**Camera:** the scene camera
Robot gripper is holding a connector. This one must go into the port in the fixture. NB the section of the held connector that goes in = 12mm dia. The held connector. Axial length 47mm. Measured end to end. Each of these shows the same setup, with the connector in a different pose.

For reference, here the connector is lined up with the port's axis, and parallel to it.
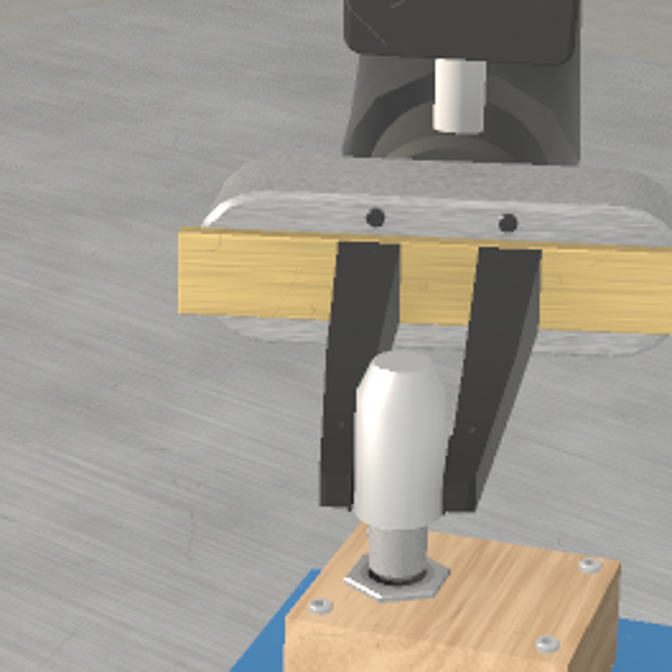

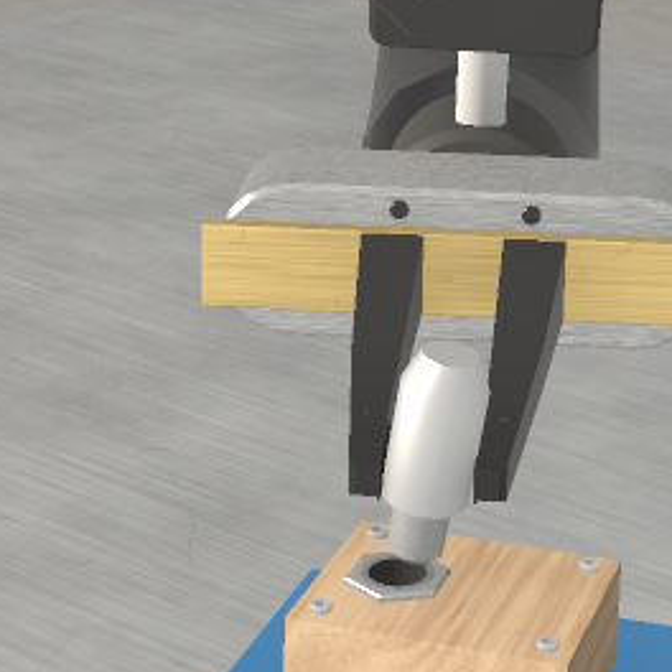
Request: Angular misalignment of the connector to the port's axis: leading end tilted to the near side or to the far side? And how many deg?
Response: 4.4° to the far side

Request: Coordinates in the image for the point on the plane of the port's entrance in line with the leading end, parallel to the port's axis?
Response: (413, 564)

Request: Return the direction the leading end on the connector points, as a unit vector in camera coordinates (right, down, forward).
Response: [-0.18, 0.93, 0.33]

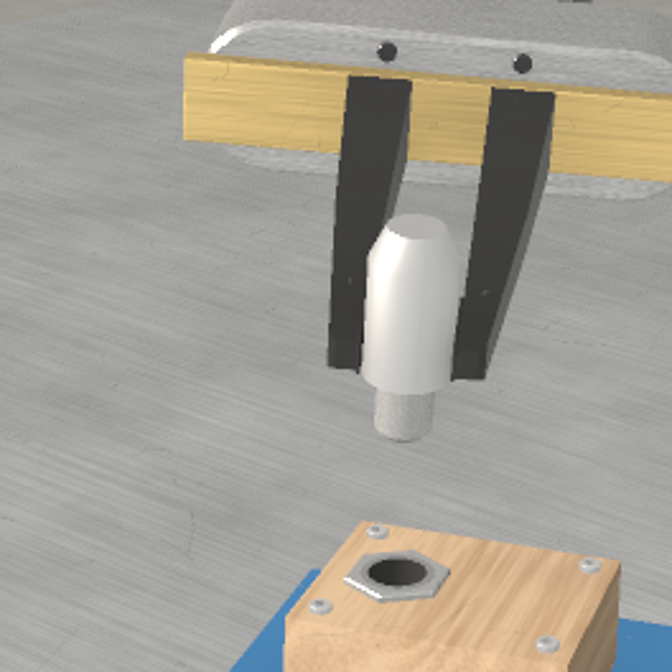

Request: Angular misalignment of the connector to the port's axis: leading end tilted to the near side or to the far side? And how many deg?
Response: 6.8° to the far side

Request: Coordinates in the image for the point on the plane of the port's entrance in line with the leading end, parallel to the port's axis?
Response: (400, 564)

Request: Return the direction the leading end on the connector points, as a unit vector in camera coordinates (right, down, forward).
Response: [-0.08, 0.92, 0.38]
